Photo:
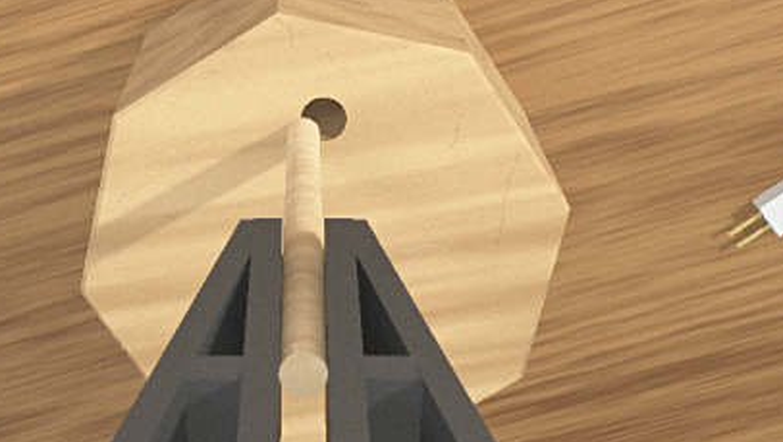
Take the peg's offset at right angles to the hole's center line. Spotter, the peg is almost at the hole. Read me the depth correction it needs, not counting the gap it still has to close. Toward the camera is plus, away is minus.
+1.9 mm

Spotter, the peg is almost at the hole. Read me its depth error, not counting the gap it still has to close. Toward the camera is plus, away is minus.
-1.9 mm

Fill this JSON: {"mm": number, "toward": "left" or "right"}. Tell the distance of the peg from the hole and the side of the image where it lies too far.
{"mm": 2.7, "toward": "left"}

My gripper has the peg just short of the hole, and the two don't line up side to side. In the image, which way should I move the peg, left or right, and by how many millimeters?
Right, 2.7 mm

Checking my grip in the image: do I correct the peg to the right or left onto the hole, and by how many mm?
Right, 2.7 mm
